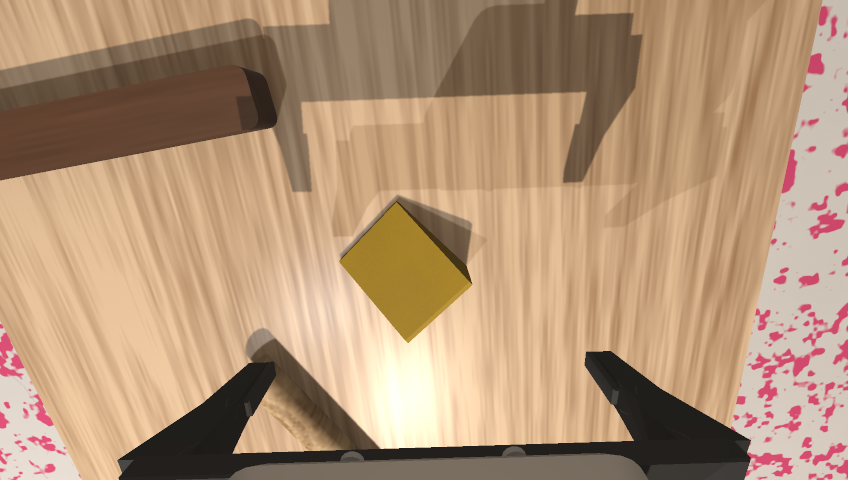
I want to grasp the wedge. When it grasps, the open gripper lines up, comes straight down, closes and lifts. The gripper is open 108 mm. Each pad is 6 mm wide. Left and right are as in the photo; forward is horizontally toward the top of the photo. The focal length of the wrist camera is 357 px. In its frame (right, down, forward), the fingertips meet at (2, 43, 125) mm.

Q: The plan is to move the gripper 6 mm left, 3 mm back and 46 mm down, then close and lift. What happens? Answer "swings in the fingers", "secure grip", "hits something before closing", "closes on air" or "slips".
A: slips

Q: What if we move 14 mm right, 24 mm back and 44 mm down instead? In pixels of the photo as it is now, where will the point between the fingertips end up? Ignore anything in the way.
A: (456, 347)

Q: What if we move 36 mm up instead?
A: (432, 453)

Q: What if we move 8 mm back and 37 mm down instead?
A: (427, 327)
